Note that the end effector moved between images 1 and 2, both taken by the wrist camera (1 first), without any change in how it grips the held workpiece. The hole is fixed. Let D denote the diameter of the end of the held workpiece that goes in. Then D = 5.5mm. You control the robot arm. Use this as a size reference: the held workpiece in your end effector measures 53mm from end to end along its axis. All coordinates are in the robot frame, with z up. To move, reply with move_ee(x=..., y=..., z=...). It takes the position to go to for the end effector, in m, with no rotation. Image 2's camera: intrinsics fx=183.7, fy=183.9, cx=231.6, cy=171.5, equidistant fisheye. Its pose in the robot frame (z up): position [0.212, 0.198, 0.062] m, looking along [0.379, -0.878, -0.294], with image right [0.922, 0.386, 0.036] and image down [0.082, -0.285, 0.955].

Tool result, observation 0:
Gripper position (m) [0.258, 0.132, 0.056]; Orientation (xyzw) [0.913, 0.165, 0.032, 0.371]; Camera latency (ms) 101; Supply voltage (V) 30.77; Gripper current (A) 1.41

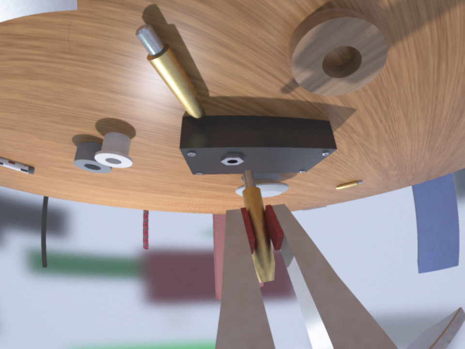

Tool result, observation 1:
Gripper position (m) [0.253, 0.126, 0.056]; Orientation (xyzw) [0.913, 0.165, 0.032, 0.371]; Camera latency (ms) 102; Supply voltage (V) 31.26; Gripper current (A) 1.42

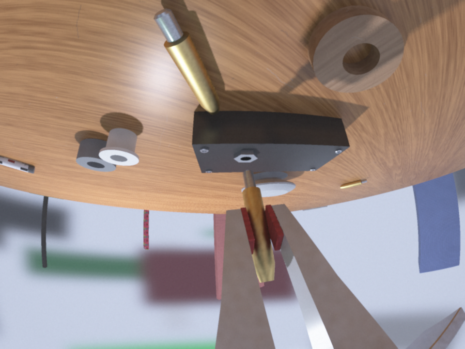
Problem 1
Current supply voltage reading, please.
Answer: 31.26 V
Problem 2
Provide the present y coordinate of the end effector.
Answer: 0.126
